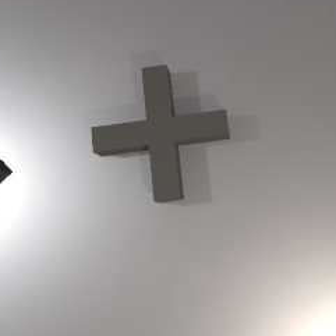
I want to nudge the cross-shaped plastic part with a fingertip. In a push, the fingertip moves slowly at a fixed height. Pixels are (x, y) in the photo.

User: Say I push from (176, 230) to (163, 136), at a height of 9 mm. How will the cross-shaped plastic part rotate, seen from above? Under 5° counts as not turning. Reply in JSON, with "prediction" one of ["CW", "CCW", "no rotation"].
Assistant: {"prediction": "no rotation"}
